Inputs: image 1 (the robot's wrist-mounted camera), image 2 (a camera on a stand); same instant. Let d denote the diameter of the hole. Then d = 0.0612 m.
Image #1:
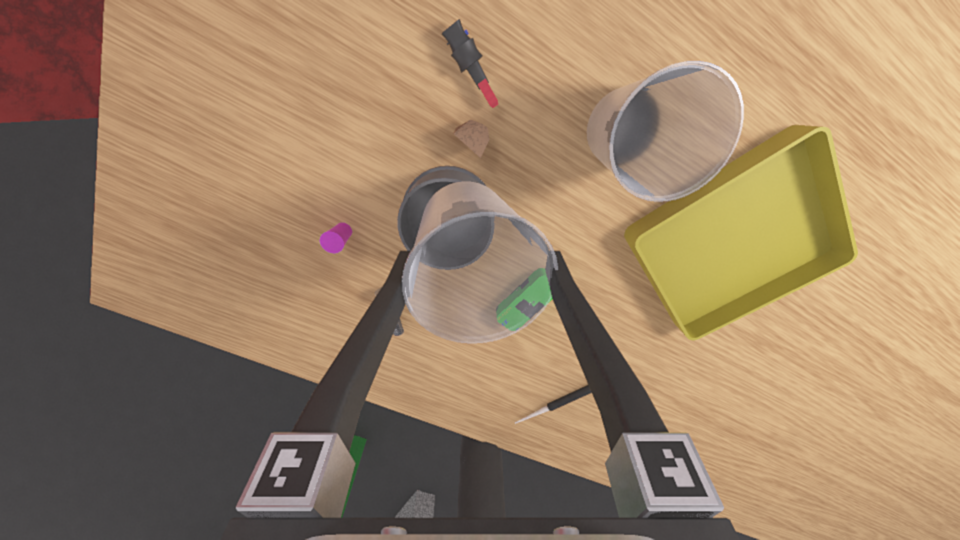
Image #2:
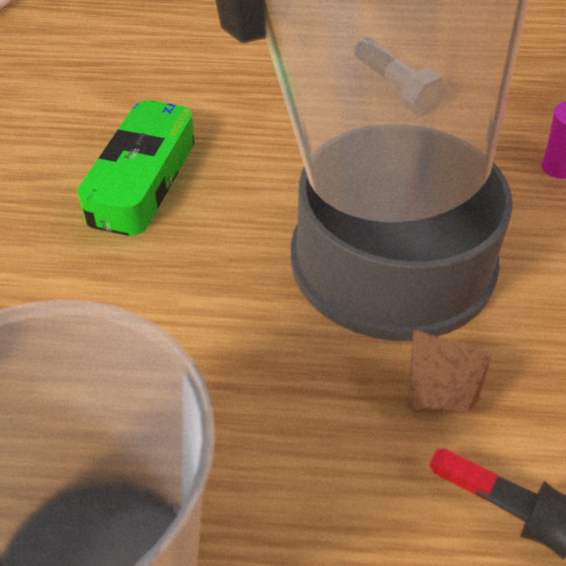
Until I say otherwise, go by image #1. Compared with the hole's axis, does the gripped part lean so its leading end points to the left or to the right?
Left

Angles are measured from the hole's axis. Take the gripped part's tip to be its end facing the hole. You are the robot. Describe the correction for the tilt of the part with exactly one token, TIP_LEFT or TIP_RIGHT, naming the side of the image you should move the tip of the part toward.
TIP_RIGHT

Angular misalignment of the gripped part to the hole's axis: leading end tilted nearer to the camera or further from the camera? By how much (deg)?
Nearer, 3°

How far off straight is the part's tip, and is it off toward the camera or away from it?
3°, toward the camera

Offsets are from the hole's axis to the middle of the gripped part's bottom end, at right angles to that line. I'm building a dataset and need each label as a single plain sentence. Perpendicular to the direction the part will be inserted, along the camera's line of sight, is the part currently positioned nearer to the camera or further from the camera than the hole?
It is positioned nearer to the camera.

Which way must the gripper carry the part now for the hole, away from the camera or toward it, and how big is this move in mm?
Away from the camera, 14.1 mm.

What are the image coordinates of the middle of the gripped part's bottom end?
x=465, y=222

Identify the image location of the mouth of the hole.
x=446, y=227

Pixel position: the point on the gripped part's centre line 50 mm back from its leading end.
x=477, y=266

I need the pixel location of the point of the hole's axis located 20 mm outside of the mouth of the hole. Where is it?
x=443, y=238

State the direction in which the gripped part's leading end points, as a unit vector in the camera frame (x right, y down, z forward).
[-0.15, -0.52, 0.84]

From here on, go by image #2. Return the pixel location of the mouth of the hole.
x=404, y=188

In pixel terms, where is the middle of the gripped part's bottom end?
x=397, y=157

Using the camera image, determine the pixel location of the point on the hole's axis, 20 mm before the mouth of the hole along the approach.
x=413, y=136

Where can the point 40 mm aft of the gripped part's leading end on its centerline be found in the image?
x=392, y=21

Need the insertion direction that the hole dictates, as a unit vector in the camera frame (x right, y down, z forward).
[-0.01, 0.66, 0.75]

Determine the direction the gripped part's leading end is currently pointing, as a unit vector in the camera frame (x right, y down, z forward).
[0.14, 0.66, 0.74]

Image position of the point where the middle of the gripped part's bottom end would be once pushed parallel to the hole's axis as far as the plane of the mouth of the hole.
x=386, y=226

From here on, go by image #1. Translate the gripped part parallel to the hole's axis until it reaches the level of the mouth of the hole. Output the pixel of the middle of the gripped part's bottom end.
x=465, y=209

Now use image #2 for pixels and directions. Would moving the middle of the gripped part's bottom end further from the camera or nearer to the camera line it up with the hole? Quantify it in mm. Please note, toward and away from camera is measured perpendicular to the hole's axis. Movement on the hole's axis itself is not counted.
Further, 17.8 mm

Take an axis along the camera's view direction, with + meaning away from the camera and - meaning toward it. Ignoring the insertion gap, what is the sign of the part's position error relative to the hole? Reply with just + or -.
-
